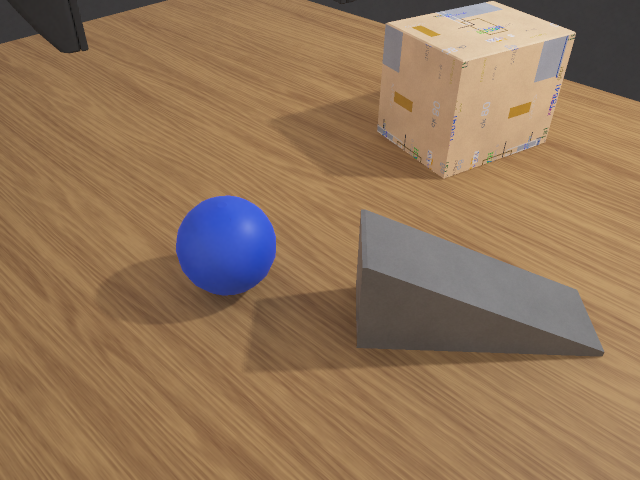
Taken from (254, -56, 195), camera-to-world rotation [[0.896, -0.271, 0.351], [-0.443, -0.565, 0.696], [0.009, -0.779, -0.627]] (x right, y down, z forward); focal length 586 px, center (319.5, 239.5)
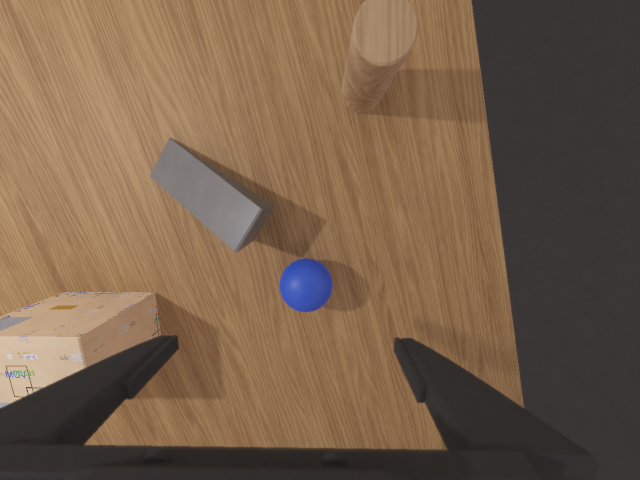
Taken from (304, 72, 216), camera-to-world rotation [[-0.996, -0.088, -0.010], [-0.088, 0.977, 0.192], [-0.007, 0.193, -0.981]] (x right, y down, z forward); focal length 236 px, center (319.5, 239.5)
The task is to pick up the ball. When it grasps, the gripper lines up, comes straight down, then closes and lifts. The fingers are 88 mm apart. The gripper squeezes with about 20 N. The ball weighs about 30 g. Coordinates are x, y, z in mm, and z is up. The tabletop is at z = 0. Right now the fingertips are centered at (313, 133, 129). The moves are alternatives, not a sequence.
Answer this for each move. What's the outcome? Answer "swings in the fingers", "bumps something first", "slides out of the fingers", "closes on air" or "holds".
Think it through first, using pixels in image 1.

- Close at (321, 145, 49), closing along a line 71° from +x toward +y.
Open fingertips: (247, 147) and (253, 264)
Their height above the table: 49 mm
Way in: clear.
Between the pads: nothing. They close 6 mm short of it.
Answer: closes on air

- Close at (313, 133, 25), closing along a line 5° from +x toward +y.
Open fingertips: (147, 297) and (330, 230)
Their height above the table: 25 mm
Way in: clear.
The fingers overlap it by 15 mm from their tips.
They meet a corner or a slope.
That's too steep for friction to hold.
Answer: slides out of the fingers
